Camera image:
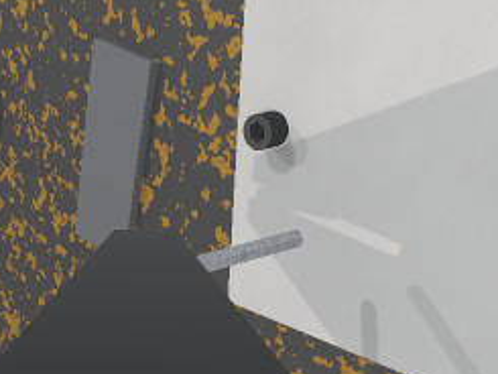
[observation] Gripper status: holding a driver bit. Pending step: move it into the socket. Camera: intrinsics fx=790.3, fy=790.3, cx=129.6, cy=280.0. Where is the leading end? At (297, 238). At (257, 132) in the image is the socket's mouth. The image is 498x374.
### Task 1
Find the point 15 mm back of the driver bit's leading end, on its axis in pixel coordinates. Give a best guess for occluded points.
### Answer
(222, 258)
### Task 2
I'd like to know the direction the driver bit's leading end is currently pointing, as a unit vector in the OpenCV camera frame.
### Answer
[0.88, -0.24, 0.41]
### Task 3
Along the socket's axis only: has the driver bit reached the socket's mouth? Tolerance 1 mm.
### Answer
no
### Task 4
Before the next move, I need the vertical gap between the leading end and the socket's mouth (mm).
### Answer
9.8 mm
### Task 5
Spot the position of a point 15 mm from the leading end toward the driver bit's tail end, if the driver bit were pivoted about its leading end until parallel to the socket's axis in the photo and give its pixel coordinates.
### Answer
(238, 260)
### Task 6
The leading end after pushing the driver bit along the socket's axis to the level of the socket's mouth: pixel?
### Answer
(332, 225)
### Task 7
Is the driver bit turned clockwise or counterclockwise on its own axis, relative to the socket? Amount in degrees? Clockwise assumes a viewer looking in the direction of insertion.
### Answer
Hard to tell from this view: probably between 34° clockwise and 0°. A closer look or another angle would help.
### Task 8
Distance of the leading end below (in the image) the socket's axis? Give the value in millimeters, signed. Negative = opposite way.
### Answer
19.5
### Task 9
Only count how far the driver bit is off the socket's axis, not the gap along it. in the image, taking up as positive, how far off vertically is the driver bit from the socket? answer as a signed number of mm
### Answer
-19.5 mm
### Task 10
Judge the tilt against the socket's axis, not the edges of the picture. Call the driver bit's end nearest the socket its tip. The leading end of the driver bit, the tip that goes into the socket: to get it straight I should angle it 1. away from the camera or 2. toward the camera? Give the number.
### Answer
1
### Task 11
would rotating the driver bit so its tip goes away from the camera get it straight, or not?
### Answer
yes
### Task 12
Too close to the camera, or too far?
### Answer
Too close.
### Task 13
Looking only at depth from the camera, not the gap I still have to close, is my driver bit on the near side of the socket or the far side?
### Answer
It's on the near side.
